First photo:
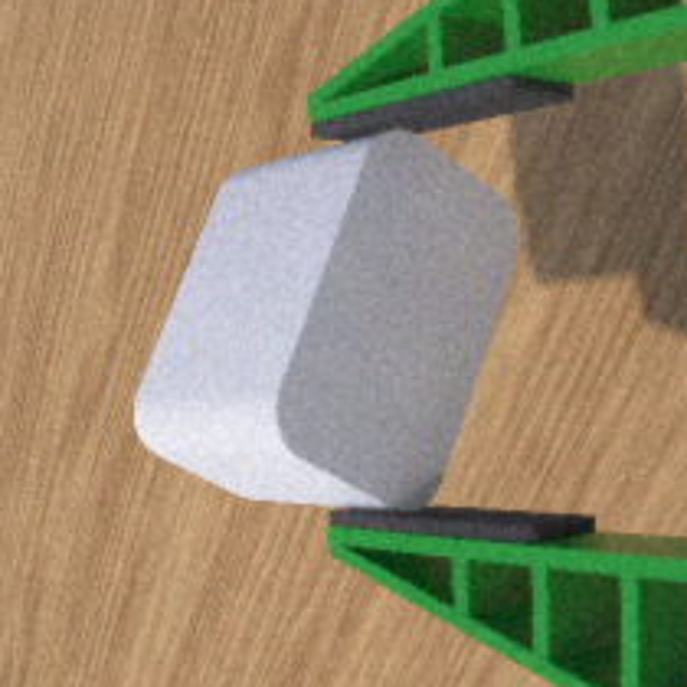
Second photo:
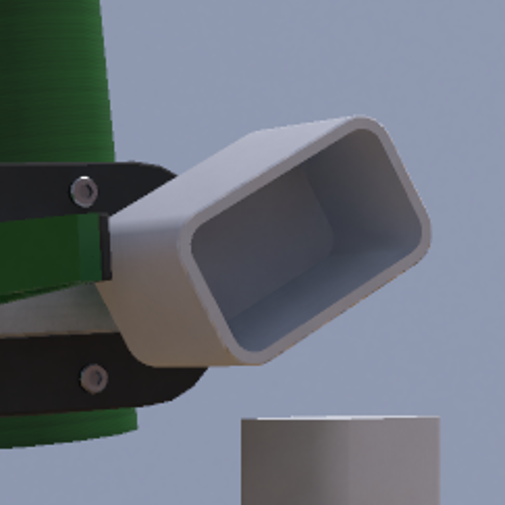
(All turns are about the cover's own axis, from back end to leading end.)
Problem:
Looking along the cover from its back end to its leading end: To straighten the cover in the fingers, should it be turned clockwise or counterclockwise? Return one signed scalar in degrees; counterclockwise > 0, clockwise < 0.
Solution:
+28
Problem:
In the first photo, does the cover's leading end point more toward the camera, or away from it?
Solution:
Away
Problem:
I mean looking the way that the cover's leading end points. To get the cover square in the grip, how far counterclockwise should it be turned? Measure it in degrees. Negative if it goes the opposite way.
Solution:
+28
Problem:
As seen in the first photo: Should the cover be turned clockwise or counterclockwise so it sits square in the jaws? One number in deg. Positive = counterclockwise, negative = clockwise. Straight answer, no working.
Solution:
+28
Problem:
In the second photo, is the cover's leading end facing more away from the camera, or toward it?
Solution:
Toward
